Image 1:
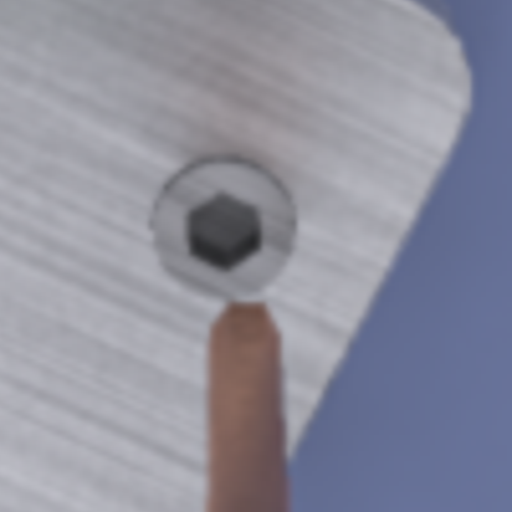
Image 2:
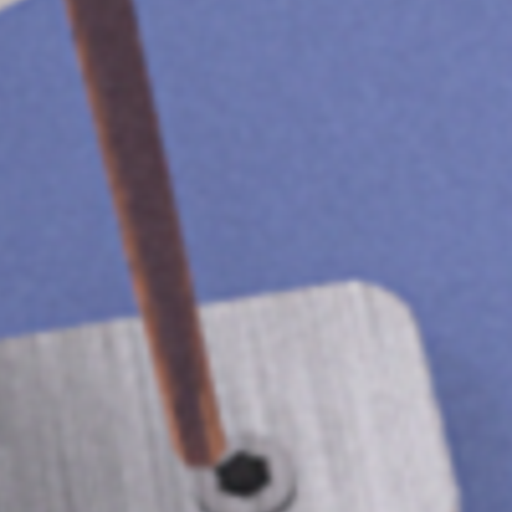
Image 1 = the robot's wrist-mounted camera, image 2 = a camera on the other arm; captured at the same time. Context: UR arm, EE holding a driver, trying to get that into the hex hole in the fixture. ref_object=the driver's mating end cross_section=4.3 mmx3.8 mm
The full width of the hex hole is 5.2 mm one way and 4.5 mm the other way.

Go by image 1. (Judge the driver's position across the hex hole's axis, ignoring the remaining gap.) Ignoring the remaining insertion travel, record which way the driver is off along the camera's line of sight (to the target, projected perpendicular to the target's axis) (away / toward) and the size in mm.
Away, 3.9 mm
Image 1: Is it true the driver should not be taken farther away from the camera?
Yes
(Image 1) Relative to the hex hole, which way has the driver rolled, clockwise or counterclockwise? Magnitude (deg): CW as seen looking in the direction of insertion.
counterclockwise, 22°
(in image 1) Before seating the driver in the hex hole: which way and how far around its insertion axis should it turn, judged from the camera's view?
clockwise 22°
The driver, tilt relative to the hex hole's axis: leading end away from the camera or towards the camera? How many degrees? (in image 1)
0°
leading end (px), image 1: (245, 330)
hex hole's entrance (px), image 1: (224, 232)
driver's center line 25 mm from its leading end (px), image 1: (247, 462)
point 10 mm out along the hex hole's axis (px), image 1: (223, 276)
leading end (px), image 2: (201, 451)
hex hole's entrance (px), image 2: (243, 474)
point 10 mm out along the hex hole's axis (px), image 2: (229, 405)
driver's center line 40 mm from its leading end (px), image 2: (123, 110)
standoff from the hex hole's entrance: 8.4 mm
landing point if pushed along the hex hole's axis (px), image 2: (214, 508)
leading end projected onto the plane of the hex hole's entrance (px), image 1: (244, 292)
